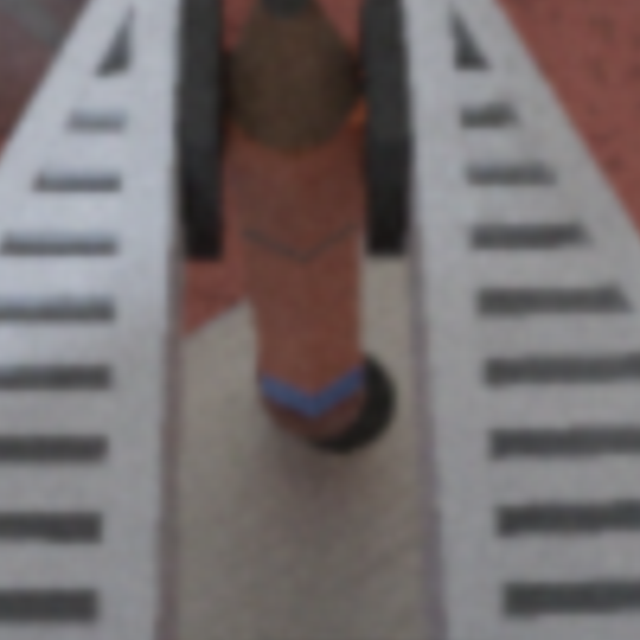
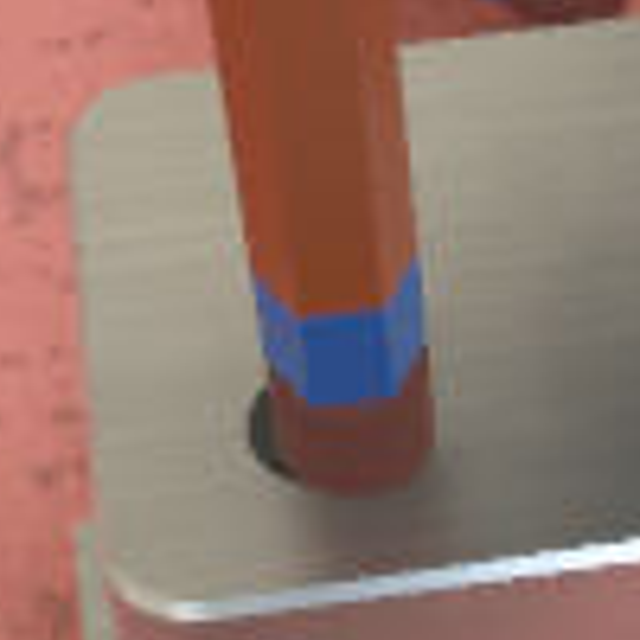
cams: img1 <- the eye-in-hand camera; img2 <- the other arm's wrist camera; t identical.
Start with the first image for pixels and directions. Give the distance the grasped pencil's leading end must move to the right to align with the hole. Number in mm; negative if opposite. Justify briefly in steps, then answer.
Leading end at [312, 390], hole at [341, 399]
Gap along the axis ≈ 0.2 mm
Pushed straight in, it lands at [312, 390]
Its miss has a component of 29.2 px to the left
Scale that way ≈ 10.93 px/mm
Offset = 29.2 / 10.93 = 2.7 mm
=> 2.7
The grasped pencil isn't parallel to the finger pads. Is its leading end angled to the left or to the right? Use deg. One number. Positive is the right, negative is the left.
1
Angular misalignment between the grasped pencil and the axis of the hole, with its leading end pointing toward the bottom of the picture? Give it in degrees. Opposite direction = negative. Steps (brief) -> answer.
Leading end at [312, 390]
50 mm back along its center line: [300, 214]
If it were straight, that would be at [300, 214]
The difference has a component of 0.0 px toward the bottom of the picture
At about 13.46 px/mm, that's 0.0 / 13.46 = 0.0 mm
Its rear end leans asin(0.0 / 50) = 0° that way
=> 0
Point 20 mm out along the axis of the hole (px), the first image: [340, 341]
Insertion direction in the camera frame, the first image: [0.01, 0.44, 0.90]
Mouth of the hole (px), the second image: [327, 422]
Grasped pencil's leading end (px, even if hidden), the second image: [358, 445]
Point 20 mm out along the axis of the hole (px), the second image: [296, 200]
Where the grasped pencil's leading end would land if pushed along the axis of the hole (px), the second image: [358, 447]
